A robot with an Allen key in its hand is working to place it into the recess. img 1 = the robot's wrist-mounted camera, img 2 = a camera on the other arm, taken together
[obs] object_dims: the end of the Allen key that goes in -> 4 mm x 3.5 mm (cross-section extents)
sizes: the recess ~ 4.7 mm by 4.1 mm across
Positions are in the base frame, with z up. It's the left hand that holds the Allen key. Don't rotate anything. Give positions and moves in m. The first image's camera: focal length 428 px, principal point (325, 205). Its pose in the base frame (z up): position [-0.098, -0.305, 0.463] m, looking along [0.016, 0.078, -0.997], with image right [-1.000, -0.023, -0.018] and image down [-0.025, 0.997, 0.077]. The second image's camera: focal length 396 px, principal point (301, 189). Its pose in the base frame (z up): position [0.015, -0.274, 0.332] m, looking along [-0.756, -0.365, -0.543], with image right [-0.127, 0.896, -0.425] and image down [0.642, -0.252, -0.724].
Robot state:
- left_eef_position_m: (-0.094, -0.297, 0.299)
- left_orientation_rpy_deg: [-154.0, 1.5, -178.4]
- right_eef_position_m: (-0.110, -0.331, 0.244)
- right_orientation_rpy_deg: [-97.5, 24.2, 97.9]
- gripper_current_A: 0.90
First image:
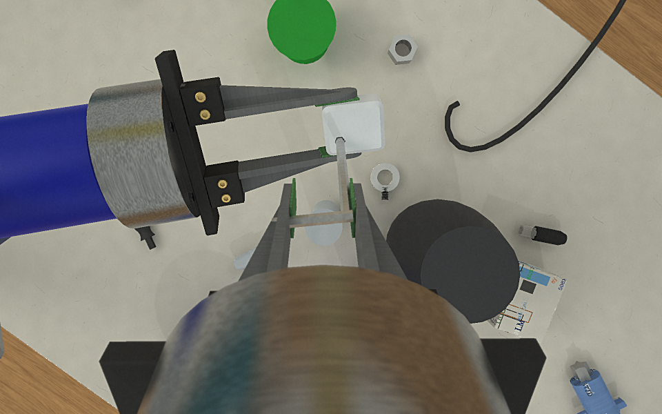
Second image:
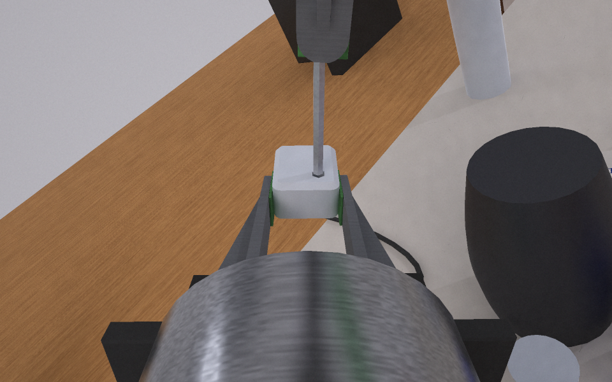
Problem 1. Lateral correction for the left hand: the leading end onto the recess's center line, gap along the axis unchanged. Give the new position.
(-0.094, -0.297, 0.299)
